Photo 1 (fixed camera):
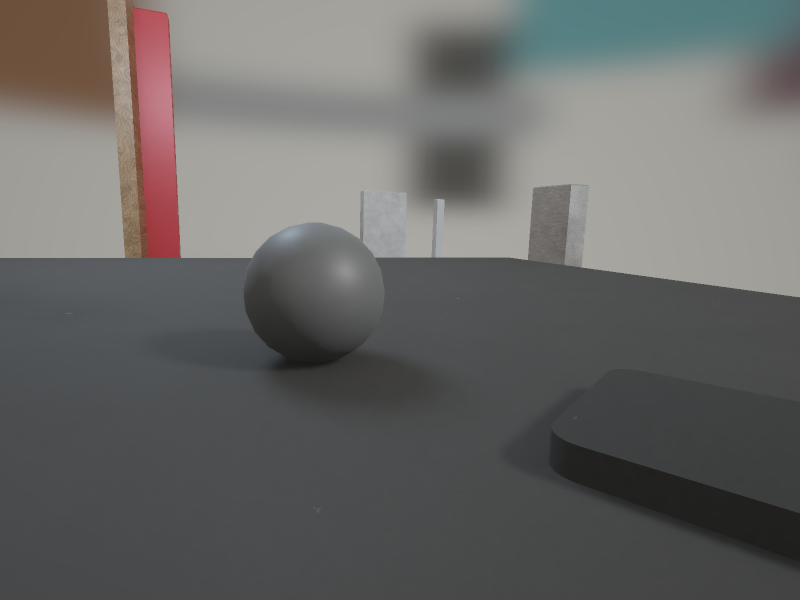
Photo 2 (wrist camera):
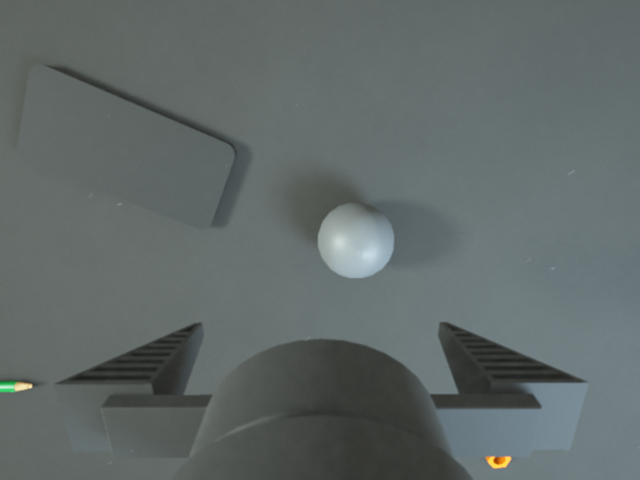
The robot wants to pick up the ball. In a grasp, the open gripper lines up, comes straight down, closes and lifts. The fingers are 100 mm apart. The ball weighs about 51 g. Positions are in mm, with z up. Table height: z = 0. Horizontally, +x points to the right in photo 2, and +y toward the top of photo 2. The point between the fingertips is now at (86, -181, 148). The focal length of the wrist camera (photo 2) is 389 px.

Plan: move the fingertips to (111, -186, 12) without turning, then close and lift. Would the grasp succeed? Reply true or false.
true

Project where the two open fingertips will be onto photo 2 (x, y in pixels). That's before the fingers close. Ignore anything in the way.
(286, 236) and (418, 235)

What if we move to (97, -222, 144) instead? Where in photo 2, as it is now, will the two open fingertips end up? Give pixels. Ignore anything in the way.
(238, 400) and (450, 400)

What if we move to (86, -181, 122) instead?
(218, 299) and (423, 299)

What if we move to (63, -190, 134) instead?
(165, 329) and (379, 328)

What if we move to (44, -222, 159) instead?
(110, 424) and (339, 423)
